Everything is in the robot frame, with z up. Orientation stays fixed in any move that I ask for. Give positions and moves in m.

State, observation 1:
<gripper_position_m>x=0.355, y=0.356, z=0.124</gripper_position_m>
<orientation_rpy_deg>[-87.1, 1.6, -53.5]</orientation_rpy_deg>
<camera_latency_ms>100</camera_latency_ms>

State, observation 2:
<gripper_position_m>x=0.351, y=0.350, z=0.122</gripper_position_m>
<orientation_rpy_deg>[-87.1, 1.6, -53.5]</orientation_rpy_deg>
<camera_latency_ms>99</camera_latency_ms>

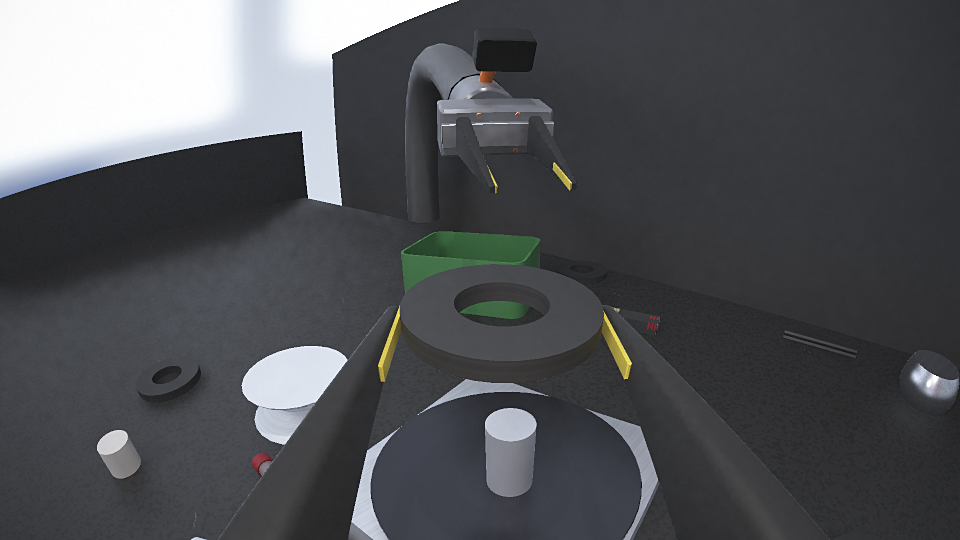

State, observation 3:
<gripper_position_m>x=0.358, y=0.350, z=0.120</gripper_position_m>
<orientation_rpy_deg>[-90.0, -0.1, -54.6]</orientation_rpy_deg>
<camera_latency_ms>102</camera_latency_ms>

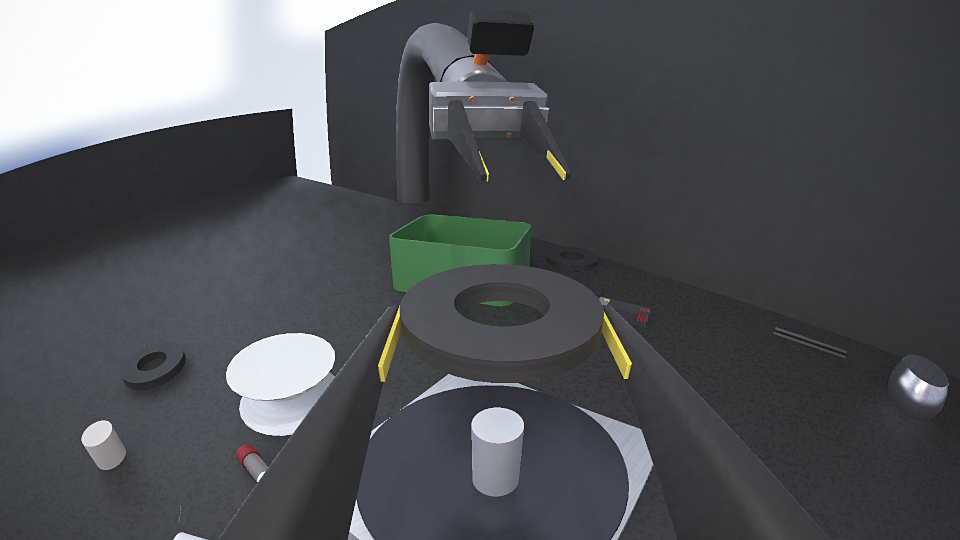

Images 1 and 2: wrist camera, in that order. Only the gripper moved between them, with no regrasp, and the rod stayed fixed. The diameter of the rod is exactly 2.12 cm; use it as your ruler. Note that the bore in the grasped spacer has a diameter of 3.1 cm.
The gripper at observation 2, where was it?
x=0.351, y=0.350, z=0.122

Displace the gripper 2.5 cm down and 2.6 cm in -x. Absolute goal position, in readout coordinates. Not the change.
x=0.332, y=0.350, z=0.095

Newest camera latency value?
102 ms
